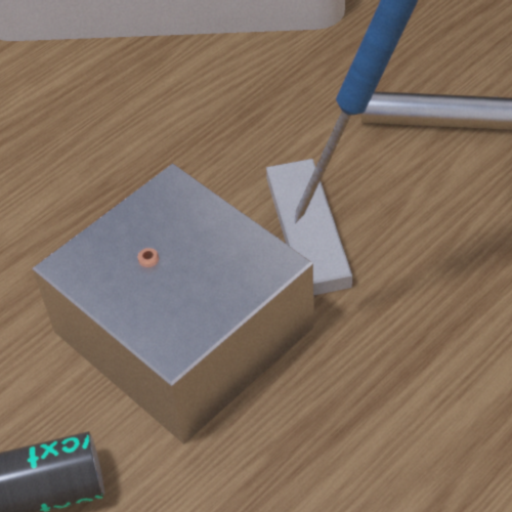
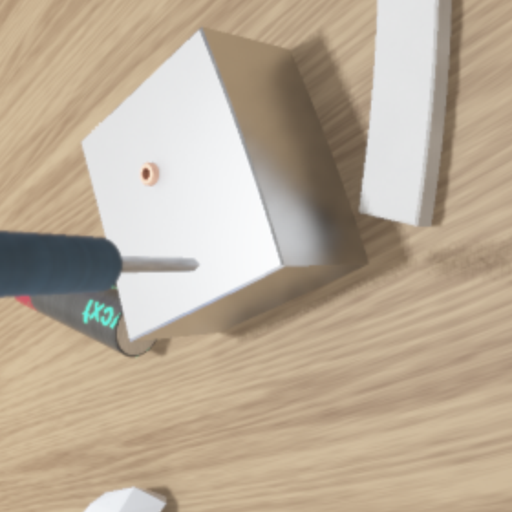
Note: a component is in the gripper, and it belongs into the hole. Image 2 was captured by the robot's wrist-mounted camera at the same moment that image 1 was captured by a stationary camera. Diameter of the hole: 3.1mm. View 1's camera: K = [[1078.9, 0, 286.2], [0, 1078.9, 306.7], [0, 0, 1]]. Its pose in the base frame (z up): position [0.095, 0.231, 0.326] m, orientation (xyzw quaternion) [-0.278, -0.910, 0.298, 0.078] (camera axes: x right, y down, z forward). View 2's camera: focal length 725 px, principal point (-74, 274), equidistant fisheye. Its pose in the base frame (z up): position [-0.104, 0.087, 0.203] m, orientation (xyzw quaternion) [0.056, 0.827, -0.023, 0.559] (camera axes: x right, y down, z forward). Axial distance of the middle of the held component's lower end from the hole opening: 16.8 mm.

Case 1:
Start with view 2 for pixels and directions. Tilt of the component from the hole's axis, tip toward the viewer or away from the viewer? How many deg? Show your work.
If it were straight, the component would be seen about 46° from end-on
It's seen about 22° from end-on
Its tail end leans 46 - 22 = 24° toward the viewer, so its tip points away from the viewer
Answer: 24° away

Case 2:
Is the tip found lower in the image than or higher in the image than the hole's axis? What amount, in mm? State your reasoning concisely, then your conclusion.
Tip at (199, 264), hole at (145, 173)
Gap along the axis ≈ 16.8 mm
Pushed straight in, it lands at (258, 263)
Its miss has a component of 85.2 px toward the bottom of the picture
Scale that way ≈ 4.58 px/mm
Offset = 85.2 / 4.58 = 18.6 mm
Answer: 18.6 mm lower

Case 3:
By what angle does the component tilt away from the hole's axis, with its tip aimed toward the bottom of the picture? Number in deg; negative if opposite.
3

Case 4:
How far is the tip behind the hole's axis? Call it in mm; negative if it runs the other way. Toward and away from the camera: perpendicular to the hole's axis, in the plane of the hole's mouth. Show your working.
View 2: tip at (199, 264), hole at (145, 173)
View 1: tip at (294, 223), hole at (147, 255)
Let g be the gap along the axis, d the offset away from view 2's camera, and s the offset downward in view 2
s ≈ 18.6 mm
In view 2 it looks -11.2 mm out along the axis: 0.77 g + 0.63 d - 0.04 s = -11.2
In view 1 it looks 39.4 mm across the axis (right is positive): -0.99 d + 0.15 s = 39.4
Solving: g = 16.7 mm, d = -37.0 mm
Answer: -37.0
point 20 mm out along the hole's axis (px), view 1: (138, 207)
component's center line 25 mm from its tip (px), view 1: (330, 148)
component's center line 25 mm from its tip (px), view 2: (140, 264)
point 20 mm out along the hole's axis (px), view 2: (77, 169)
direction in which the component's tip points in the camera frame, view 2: [0.69, -0.01, 0.73]
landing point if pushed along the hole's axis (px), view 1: (296, 262)

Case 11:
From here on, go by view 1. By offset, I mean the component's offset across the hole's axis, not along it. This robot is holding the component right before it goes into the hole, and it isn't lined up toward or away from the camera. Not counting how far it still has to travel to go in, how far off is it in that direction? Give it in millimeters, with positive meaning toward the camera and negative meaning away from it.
+8.8 mm

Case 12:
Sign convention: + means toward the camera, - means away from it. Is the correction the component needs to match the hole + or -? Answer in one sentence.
The correction is -.
